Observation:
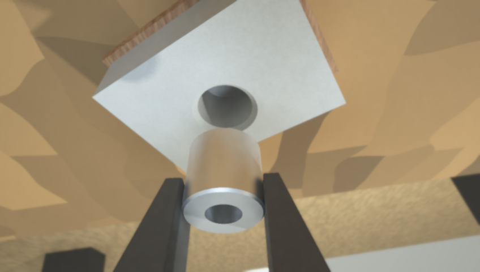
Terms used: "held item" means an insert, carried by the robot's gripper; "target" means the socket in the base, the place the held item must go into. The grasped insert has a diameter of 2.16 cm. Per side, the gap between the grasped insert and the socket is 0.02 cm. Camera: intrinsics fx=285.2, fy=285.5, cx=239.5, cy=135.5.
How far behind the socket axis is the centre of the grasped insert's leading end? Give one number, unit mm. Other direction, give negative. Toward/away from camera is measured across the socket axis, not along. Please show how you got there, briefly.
Leading end at [225, 153], socket at [225, 111]
Gap along the axis ≈ 28.4 mm
Pushed straight in, it lands at [226, 97]
Its miss has a component of 13.6 px toward the viewer
Scale that way ≈ 2.04 px/mm
Offset = 13.6 / 2.04 = 6.7 mm
Answer: -6.7
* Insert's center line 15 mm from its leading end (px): [224, 195]
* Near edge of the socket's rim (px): [225, 88]
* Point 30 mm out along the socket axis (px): [223, 171]
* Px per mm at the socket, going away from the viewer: 2.0
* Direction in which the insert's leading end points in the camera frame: [-0.02, -0.70, 0.71]
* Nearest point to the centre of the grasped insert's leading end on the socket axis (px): [223, 167]
